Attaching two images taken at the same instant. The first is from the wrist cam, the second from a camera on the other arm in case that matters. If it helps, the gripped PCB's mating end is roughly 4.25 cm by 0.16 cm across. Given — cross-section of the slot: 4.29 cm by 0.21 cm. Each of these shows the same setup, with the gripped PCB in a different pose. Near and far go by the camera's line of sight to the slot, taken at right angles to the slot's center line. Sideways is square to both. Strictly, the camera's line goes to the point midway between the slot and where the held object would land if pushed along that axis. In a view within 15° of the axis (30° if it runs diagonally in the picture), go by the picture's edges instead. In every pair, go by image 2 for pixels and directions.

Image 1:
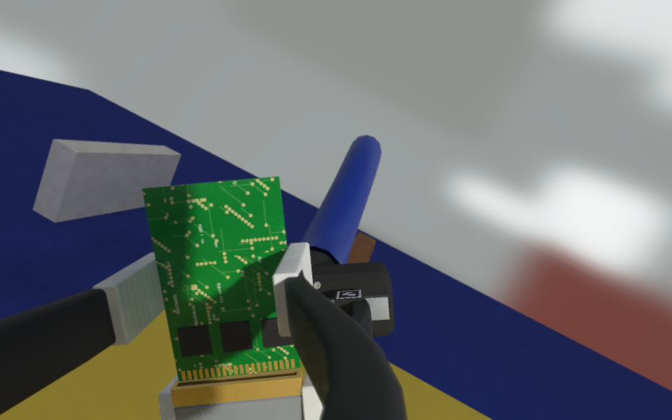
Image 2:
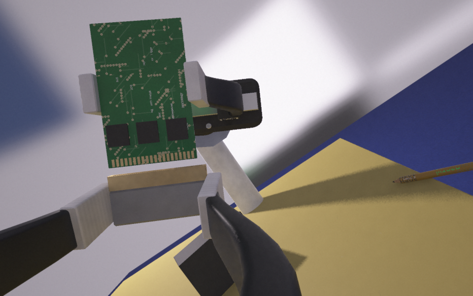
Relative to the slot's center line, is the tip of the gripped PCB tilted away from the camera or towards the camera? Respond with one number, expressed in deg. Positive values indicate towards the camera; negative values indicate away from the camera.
0

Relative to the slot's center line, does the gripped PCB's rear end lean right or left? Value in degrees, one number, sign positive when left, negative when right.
0

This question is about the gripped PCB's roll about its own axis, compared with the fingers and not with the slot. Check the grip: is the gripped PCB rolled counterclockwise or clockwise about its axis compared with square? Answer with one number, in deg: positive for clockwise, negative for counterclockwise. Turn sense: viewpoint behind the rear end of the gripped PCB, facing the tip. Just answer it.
-6
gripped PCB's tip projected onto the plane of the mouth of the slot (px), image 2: x=154, y=170

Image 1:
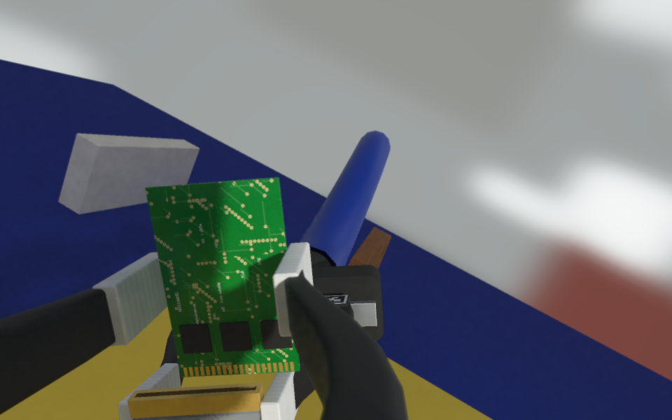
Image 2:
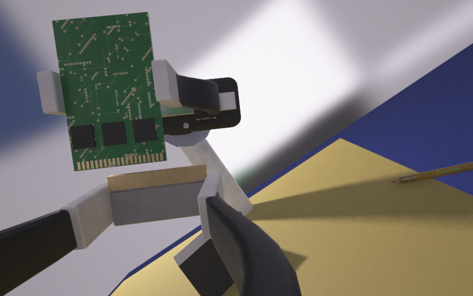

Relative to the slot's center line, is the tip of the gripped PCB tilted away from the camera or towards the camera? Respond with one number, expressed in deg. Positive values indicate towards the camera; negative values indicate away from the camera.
0

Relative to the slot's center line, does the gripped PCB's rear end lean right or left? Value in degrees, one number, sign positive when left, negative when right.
0

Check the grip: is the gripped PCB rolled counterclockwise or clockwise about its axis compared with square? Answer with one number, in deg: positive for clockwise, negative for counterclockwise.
0
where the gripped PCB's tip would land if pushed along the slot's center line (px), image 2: x=122, y=175

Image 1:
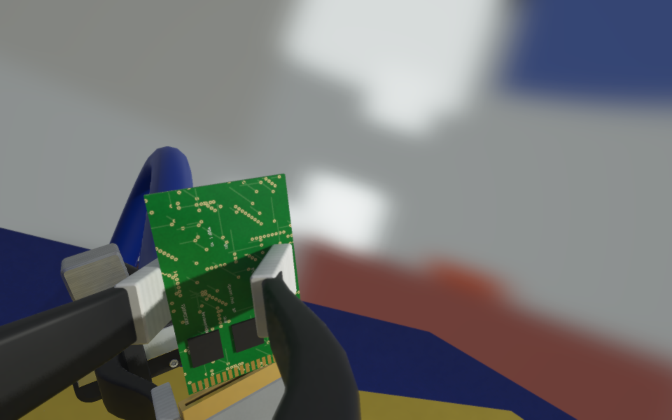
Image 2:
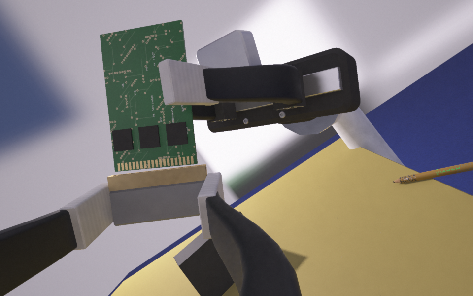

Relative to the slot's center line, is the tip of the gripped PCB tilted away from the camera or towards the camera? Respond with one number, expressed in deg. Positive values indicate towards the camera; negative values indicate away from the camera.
2

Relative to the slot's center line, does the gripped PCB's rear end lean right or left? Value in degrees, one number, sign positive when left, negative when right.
-1

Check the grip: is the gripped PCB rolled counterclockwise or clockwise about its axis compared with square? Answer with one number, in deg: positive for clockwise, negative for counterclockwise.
-28
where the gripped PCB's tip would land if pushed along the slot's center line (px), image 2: x=155, y=170
